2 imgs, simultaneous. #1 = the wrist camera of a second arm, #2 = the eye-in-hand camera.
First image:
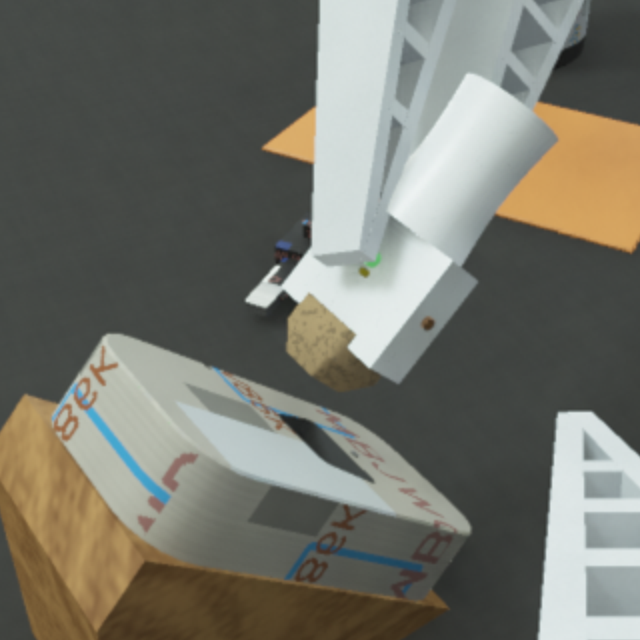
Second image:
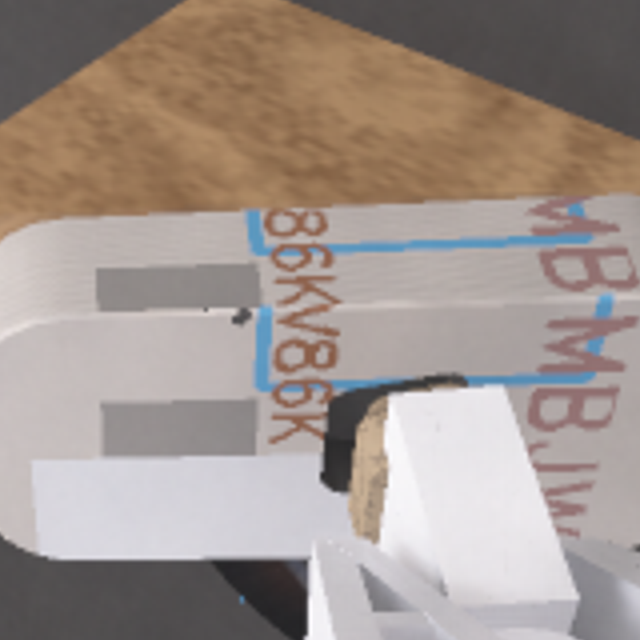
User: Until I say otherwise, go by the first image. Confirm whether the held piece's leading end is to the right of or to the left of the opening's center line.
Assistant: Left
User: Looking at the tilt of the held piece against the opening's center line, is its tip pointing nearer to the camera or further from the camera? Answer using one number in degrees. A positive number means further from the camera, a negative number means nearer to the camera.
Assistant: -2
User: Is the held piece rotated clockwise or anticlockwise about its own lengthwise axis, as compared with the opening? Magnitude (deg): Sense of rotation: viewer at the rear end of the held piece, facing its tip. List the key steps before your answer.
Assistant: Across its tip, its midline runs from (293, 352) to (329, 387)
Matched to the opening, that would run from (293, 352) to (329, 387)
So it's rolled about 0°
Answer: 0°
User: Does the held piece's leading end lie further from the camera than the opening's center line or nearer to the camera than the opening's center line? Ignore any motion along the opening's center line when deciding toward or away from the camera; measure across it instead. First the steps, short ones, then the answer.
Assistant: The first image: tip at (311, 369), opening at (322, 444)
The second image: tip at (409, 426), opening at (391, 441)
Let g be the gap along the axis, d the offset away from the first image's camera, and s the offset to the right in the first image
s ≈ -10.0 mm
In the first image it looks 10.6 mm out along the axis: 0.97 g + 0.23 d + 0.01 s = 10.6
In the second image it looks 2.1 mm across the axis (right is positive): 0.9 d + 0.44 s = 2.1
Solving: g = 9.3 mm, d = 7.2 mm
Answer: Further
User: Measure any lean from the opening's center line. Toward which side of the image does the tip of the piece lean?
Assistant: Left
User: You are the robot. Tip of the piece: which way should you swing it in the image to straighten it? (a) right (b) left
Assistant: a
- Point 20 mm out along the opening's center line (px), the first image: (382, 358)
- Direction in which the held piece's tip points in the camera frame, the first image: [-0.61, 0.79, 0.07]
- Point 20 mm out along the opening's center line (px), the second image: (418, 582)
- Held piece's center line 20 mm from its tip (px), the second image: (455, 581)
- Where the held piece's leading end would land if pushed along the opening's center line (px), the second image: (396, 364)
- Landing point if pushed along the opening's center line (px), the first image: (285, 408)
